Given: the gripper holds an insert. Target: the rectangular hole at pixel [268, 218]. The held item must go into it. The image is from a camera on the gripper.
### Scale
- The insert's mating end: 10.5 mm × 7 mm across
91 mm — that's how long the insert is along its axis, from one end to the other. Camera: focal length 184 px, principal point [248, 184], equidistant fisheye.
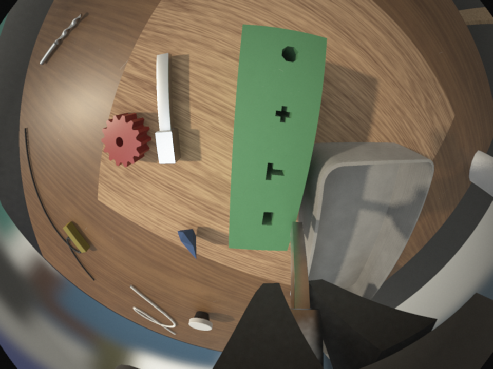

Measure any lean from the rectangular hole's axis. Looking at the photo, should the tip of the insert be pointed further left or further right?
It should be pointed further left.
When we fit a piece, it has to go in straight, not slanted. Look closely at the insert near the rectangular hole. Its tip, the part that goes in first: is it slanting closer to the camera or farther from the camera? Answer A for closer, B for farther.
B
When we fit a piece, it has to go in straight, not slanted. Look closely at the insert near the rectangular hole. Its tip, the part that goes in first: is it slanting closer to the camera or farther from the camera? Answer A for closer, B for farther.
B
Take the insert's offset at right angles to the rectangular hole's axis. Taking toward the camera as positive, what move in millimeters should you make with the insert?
11 mm
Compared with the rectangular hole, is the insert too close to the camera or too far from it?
Too far
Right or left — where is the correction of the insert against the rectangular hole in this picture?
Left
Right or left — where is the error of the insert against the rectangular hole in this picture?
Right
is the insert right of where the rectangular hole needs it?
yes
